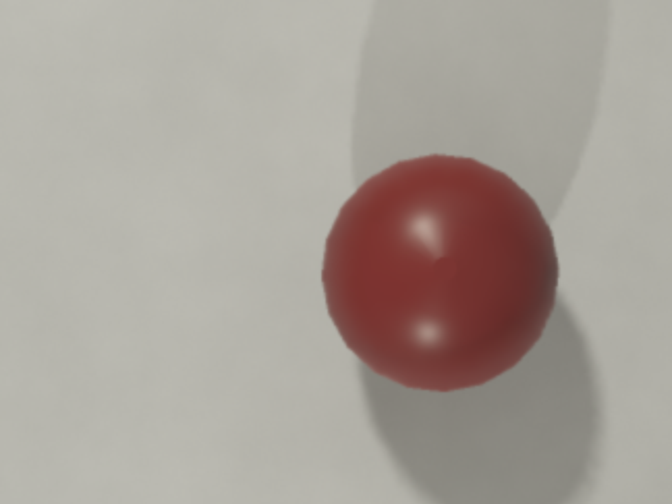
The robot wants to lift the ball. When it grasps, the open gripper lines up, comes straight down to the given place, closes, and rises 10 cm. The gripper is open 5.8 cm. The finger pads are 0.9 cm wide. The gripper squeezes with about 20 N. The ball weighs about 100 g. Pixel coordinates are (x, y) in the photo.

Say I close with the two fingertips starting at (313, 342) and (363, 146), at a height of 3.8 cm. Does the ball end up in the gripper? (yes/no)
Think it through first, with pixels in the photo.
Way in: clear.
The fingers overlap it by 1.8 cm from their tips.
They only catch its edge, so the first finger pushes it aside.
Answer: no
